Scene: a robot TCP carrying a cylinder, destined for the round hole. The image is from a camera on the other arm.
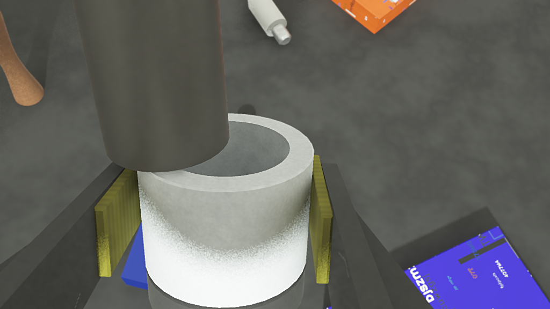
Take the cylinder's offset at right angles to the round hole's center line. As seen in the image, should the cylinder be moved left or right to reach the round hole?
Right
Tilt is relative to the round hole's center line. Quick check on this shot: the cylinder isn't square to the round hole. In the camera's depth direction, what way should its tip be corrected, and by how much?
Toward the camera, 4.4°
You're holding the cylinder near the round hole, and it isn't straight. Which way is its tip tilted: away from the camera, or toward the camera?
away
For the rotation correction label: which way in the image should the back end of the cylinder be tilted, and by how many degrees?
Right, 4.0°
